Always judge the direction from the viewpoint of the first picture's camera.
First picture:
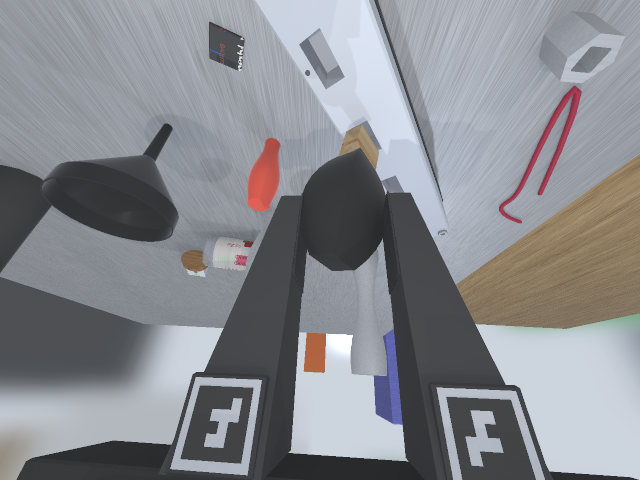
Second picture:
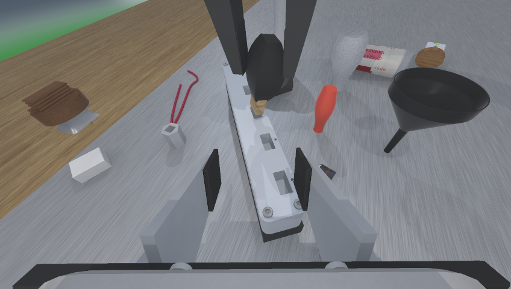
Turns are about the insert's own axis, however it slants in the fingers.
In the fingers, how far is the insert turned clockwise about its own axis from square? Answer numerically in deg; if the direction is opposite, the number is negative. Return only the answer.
-32
